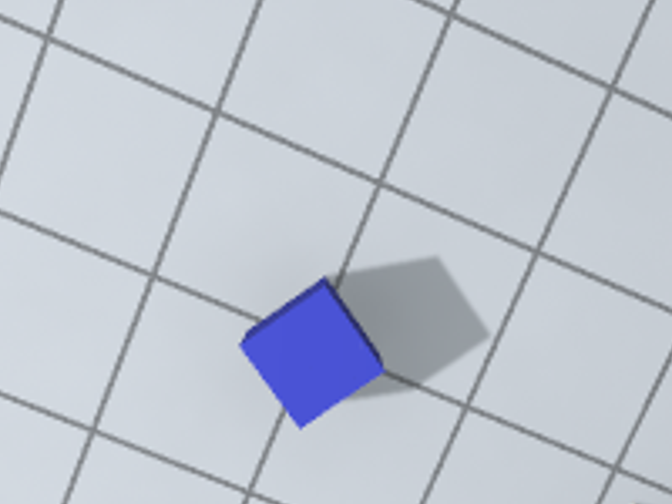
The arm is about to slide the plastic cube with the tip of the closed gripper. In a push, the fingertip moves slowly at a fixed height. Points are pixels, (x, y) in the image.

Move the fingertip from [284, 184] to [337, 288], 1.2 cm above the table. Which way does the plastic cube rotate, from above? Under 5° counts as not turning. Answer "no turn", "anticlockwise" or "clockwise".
clockwise
